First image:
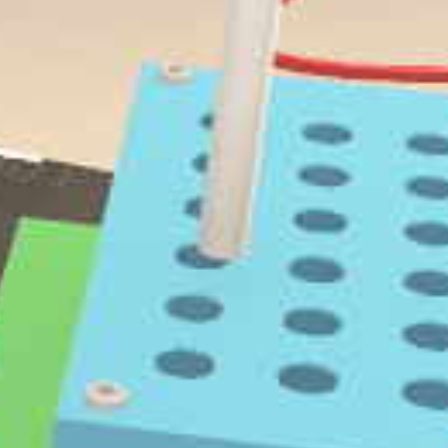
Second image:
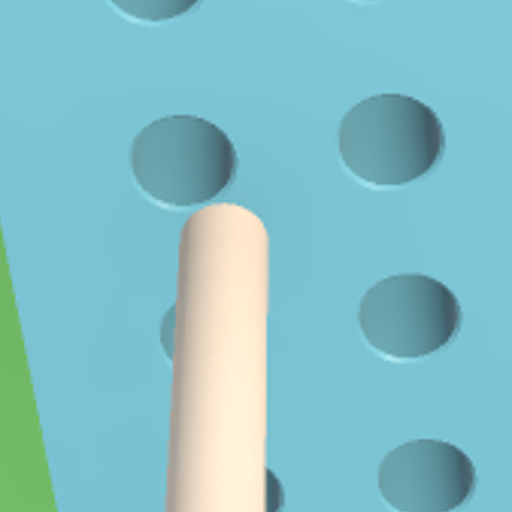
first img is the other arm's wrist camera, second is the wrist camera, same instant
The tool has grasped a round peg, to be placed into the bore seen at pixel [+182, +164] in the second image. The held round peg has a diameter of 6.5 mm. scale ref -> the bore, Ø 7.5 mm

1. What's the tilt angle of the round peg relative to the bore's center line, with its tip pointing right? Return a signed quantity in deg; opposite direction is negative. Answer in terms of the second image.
0

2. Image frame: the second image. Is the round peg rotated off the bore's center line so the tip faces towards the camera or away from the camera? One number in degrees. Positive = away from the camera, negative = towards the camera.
0

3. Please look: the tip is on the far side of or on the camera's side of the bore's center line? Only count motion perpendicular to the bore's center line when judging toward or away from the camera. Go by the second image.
far side

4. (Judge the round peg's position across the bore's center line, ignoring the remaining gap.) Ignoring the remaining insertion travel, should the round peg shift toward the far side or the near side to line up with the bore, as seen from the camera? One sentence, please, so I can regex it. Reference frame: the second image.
It should shift toward the near side.

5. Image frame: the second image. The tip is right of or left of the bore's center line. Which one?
right

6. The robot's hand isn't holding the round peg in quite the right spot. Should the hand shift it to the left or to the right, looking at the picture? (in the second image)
It should shift it to the left.

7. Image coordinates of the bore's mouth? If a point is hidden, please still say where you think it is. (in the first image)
(201, 255)

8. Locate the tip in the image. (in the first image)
(221, 248)

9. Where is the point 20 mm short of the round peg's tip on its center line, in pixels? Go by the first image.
(240, 108)

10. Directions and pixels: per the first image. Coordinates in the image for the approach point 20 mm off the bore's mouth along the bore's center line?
(219, 118)

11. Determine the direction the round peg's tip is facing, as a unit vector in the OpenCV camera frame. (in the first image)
[-0.03, 0.83, 0.56]

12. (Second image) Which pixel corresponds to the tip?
(223, 242)

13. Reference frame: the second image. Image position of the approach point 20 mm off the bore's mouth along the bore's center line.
(174, 311)

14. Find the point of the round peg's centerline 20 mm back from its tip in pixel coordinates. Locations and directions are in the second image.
(218, 395)

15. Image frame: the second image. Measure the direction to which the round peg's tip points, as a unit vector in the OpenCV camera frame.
[0.01, -0.63, 0.78]

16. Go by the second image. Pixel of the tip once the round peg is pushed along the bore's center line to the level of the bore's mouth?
(224, 216)

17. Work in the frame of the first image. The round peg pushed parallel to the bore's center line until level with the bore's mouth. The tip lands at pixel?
(217, 273)
